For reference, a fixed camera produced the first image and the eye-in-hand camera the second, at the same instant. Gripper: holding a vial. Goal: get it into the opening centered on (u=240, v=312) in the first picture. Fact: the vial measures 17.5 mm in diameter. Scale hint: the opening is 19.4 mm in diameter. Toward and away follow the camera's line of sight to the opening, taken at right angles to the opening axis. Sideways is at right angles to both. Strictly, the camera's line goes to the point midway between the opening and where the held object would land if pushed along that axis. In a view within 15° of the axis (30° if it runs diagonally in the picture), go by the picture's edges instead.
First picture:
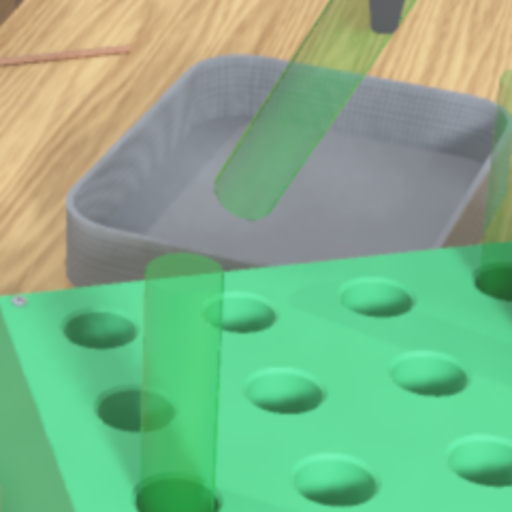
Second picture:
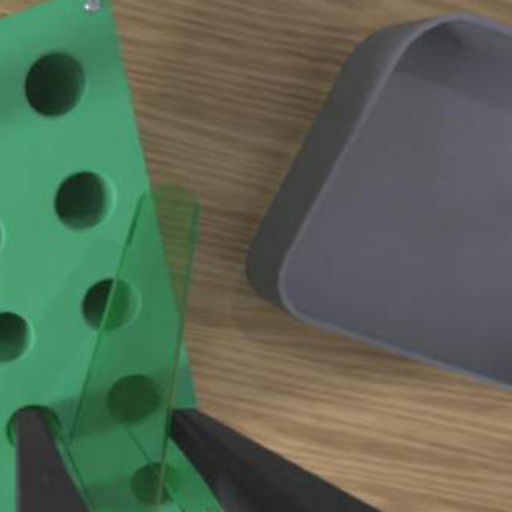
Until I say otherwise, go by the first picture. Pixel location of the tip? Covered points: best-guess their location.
[242, 194]
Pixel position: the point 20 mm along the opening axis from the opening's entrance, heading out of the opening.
[243, 248]
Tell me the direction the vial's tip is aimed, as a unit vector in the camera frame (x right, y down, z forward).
[-0.26, 0.58, 0.77]
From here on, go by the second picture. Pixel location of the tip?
[166, 210]
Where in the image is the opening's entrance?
[84, 201]
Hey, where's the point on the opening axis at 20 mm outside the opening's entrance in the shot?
[102, 209]
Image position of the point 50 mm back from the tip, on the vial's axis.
[145, 308]
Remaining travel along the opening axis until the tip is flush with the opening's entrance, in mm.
27.1 mm
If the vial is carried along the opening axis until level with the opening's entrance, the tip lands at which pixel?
[135, 198]
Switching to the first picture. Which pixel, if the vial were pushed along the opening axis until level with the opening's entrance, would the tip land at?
[238, 280]
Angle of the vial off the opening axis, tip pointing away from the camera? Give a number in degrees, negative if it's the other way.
25
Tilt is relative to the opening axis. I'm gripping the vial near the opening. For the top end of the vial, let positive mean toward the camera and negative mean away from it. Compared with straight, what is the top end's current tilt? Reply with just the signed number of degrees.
25
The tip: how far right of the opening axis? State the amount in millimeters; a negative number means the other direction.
-0.7
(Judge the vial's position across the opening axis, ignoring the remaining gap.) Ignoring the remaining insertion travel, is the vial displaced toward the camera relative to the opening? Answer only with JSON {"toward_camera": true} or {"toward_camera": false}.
{"toward_camera": false}
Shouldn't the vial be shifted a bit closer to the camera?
Yes
